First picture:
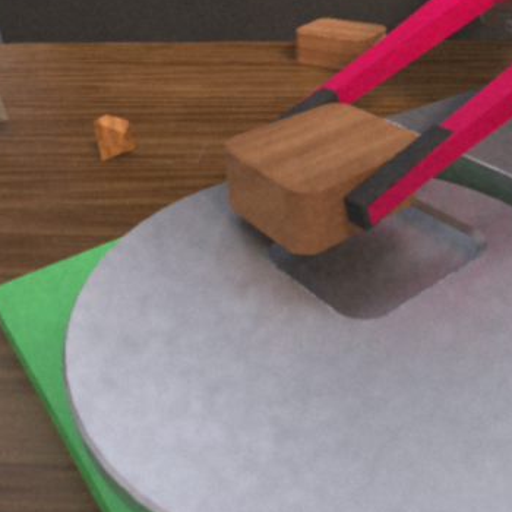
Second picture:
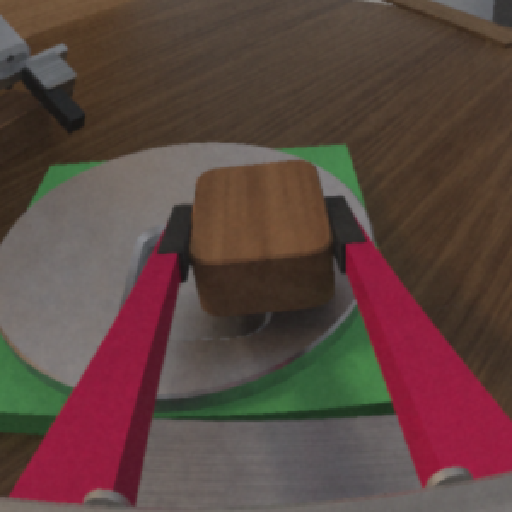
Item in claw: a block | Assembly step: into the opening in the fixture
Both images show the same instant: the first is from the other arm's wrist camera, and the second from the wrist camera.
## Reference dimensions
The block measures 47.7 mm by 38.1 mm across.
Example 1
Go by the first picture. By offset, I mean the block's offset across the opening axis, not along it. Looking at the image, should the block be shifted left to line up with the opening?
No
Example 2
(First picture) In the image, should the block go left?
No
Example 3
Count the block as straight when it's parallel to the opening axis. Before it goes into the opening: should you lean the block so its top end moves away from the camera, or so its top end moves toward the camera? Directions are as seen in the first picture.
away
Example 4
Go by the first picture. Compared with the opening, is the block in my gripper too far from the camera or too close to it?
It's too far from the camera.
